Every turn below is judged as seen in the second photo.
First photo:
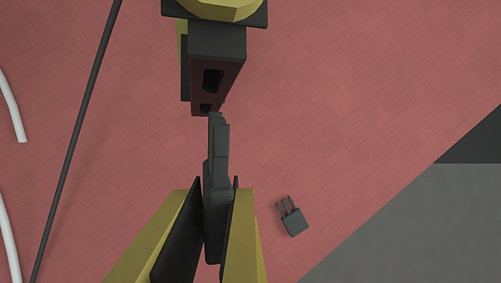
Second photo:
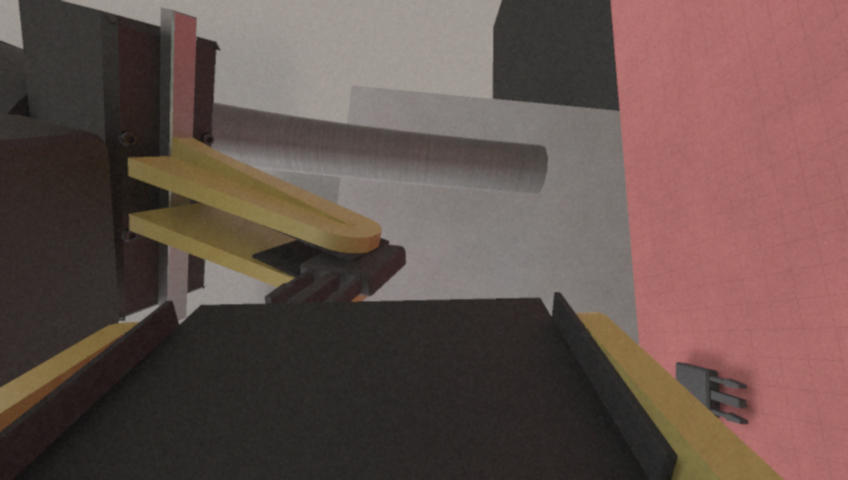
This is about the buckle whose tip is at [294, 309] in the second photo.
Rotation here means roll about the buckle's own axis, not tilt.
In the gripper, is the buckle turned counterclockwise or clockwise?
Counterclockwise
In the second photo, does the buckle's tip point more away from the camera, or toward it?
Toward
